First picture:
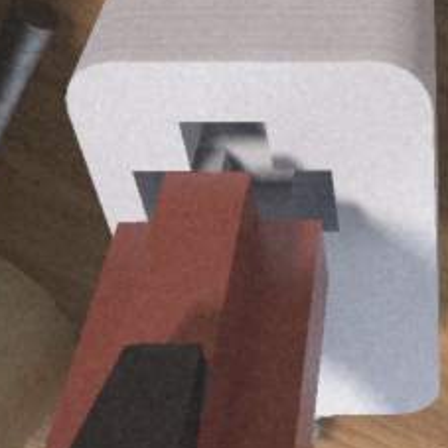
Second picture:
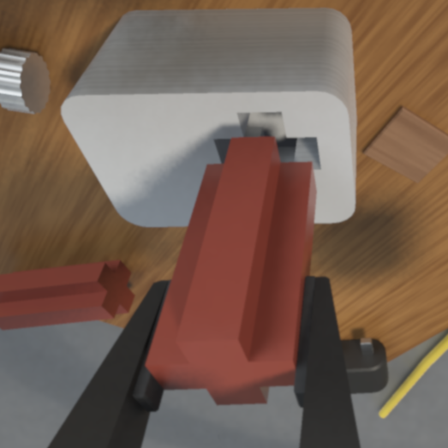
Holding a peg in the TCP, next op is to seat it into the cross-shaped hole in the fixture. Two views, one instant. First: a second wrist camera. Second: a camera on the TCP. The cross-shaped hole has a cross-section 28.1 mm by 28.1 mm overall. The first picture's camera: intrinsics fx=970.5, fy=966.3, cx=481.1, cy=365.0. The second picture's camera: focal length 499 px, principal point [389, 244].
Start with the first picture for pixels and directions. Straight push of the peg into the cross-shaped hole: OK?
Yes. It's lined up and straight, so push it straight in.
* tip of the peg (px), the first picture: [226, 250]
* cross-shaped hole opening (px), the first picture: [239, 202]
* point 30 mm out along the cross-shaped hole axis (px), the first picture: [208, 355]
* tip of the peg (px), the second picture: [263, 178]
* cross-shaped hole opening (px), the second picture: [269, 154]
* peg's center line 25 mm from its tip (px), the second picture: [250, 249]
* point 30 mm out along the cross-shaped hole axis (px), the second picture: [253, 234]
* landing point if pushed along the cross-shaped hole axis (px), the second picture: [268, 153]
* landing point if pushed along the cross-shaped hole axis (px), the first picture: [236, 202]
